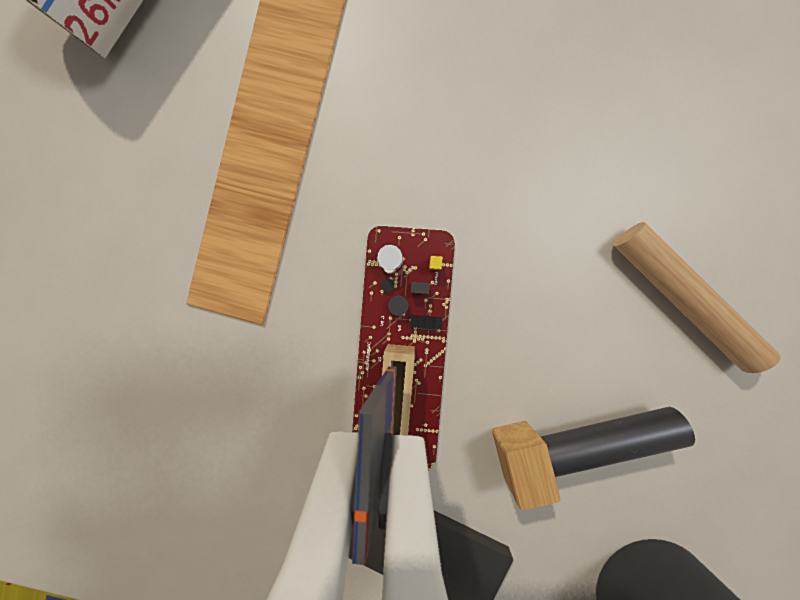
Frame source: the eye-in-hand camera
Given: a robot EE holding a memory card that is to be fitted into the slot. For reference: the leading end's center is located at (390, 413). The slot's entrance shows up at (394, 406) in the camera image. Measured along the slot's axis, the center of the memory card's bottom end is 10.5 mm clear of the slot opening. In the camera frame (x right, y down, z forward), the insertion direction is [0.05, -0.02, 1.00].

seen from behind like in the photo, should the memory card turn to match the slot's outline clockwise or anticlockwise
clockwise
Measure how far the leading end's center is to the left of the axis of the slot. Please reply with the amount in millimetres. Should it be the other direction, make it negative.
1
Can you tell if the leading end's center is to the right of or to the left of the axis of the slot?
Left
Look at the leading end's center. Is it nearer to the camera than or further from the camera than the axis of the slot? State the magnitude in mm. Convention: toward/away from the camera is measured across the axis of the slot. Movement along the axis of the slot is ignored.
2 mm nearer
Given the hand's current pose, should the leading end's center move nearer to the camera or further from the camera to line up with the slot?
Further
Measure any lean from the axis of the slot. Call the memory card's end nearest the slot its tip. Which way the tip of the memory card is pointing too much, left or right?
It points too much to the right.
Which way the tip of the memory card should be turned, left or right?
It should be turned to the left.
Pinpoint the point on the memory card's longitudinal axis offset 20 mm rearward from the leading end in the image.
(375, 452)
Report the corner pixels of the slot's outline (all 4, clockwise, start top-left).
(391, 360), (406, 361), (398, 453), (383, 451)
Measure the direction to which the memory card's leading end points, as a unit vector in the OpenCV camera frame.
[0.11, -0.02, 0.99]
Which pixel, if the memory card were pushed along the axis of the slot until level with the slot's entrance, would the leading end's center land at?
(393, 400)
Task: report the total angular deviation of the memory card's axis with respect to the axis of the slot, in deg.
3.5
